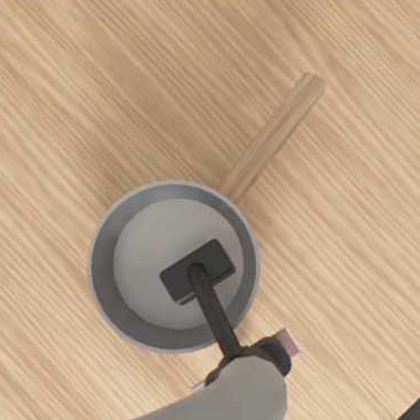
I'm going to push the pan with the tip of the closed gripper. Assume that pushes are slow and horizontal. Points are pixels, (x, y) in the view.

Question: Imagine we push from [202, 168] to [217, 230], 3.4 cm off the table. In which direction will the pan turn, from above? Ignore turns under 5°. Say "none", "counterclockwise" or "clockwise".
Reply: clockwise
